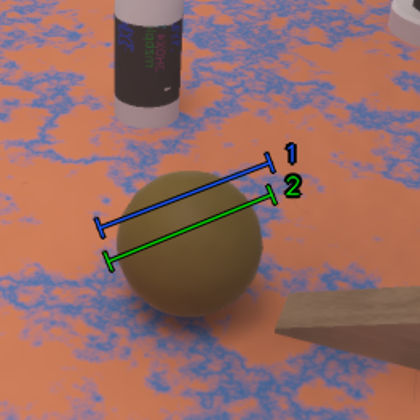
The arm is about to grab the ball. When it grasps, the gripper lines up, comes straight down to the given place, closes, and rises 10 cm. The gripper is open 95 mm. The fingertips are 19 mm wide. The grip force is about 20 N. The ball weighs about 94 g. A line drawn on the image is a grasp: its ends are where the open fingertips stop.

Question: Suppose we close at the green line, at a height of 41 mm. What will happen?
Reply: It's held firmly, and lifts cleanly.
